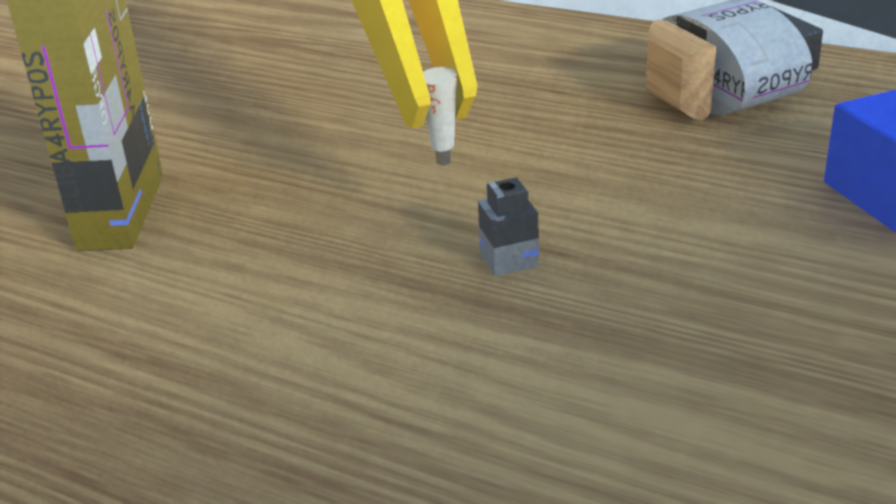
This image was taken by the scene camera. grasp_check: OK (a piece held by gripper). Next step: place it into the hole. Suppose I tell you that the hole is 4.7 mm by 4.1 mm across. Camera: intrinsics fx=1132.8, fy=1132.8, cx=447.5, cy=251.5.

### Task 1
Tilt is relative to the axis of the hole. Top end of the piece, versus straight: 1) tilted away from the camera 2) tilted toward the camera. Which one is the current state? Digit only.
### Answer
2
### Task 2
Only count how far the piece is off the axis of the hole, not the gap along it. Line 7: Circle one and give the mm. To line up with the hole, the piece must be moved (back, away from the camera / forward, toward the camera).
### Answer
Forward, toward the camera, 14.6 mm
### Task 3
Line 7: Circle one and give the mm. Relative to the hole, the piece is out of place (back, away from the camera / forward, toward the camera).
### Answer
Back, away from the camera, 14.6 mm
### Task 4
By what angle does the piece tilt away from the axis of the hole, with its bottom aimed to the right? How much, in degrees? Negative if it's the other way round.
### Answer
0
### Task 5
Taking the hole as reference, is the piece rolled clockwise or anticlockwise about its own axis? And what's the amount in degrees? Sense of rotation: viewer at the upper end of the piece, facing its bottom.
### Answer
Unclear from this view: probably between 11° clockwise and 17° anticlockwise. I'd look again from closer, or from another side.
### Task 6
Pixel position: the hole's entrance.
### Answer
[507, 186]
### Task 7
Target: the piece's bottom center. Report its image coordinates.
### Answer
[443, 161]
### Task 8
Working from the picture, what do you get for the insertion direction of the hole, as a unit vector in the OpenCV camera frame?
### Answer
[0.05, 0.84, 0.54]
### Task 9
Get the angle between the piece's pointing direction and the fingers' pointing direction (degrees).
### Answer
56
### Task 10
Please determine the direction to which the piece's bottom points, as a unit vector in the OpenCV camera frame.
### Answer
[0.05, 0.79, 0.61]
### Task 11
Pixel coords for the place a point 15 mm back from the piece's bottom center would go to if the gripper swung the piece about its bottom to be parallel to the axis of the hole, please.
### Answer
[440, 111]
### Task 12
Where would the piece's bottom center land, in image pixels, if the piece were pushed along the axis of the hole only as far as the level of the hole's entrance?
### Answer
[443, 162]
